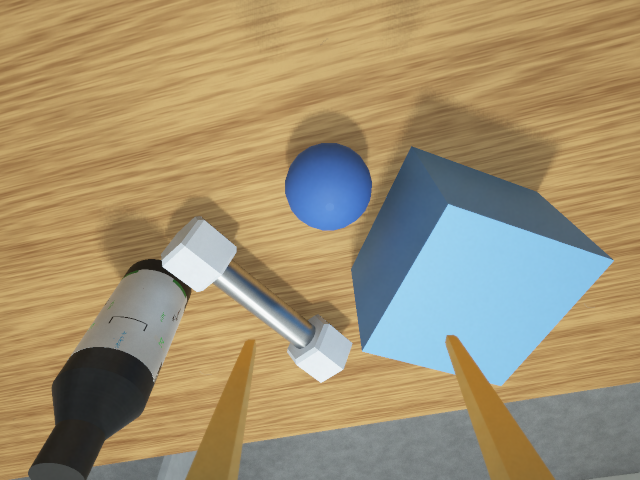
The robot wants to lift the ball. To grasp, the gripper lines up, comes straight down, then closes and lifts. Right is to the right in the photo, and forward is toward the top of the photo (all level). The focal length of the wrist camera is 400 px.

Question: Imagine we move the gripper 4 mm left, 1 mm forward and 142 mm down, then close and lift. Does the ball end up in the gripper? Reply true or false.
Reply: true

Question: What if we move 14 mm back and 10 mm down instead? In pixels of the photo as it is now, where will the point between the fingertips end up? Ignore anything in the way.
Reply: (347, 346)

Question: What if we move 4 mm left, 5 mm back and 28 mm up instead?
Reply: (342, 424)
